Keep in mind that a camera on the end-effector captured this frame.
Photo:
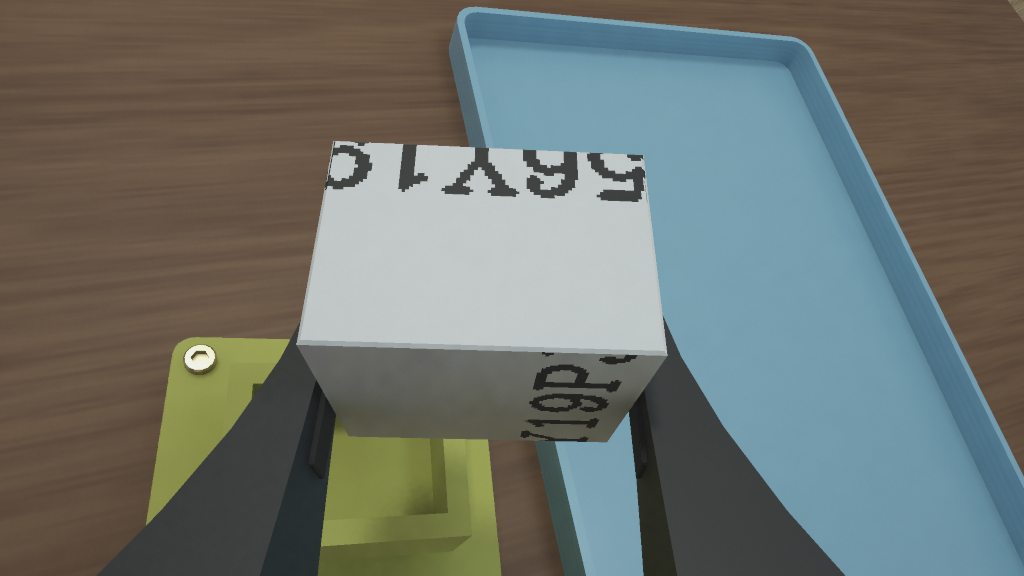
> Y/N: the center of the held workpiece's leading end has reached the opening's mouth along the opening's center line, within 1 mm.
no

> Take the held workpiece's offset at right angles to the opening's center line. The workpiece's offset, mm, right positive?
13.1 mm

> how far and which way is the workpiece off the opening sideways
13.1 mm right

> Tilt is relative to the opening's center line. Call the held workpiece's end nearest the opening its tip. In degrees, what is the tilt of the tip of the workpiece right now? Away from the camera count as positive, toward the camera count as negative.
+6°

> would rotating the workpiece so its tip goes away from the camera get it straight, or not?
no

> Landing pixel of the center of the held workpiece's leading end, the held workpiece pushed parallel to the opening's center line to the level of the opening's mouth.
[430, 442]

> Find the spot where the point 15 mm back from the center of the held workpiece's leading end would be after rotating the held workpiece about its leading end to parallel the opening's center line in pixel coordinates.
[513, 303]

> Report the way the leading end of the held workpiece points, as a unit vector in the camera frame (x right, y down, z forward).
[-0.06, 0.48, 0.88]

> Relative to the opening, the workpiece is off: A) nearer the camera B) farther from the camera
B

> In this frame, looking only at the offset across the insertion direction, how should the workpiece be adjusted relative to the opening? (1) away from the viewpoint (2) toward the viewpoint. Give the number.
2

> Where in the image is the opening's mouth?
[349, 447]

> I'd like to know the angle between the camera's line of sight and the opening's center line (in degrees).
17

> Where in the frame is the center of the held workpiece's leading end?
[481, 356]

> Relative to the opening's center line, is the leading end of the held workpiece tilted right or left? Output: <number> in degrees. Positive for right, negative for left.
12

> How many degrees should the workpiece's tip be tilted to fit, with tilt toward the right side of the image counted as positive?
-12°

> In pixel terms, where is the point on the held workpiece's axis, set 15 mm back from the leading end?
[484, 305]

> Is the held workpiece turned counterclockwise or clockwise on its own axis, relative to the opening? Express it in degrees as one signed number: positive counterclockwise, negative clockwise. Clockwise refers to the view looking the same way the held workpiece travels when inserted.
-7

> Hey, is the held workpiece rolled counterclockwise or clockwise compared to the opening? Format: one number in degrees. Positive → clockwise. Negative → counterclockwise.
7
